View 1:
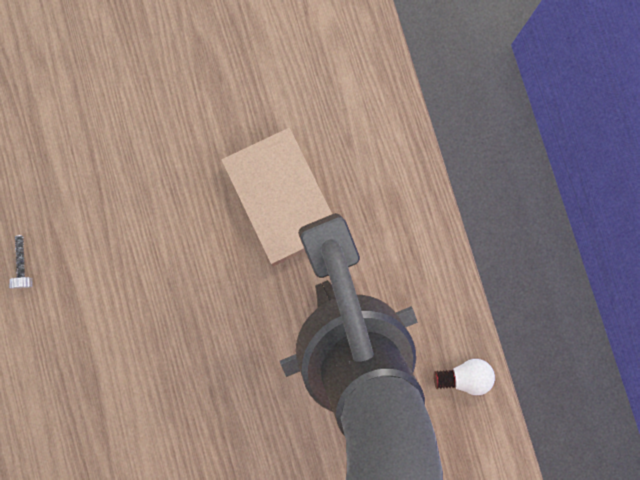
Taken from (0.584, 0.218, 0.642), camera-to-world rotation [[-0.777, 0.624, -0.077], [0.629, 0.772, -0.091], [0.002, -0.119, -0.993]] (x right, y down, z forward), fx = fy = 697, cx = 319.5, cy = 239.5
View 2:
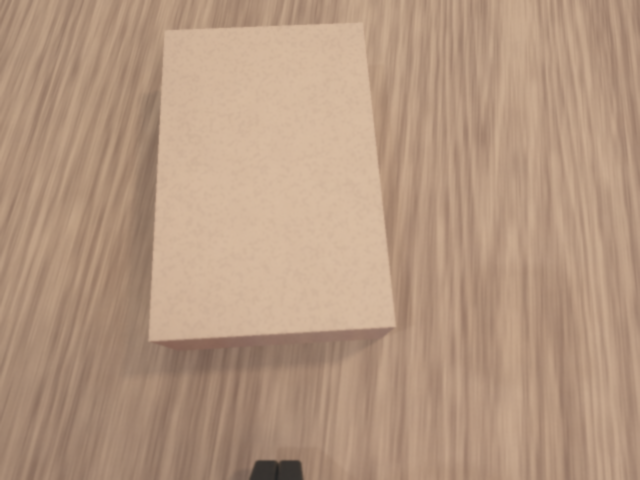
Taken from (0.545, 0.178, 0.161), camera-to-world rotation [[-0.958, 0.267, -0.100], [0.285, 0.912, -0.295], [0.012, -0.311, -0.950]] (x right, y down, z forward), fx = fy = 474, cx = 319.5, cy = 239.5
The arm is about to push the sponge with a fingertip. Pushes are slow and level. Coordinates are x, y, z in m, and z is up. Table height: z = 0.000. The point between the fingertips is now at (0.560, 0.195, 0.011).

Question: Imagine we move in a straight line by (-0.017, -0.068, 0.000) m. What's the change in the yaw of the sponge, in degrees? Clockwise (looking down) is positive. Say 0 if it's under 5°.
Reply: 0

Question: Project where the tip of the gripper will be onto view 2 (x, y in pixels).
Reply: (275, 242)

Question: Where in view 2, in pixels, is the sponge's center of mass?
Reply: (272, 183)

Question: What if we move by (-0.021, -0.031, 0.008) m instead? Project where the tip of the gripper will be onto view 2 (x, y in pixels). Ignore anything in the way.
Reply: (320, 345)

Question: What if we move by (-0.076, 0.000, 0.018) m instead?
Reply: (546, 394)
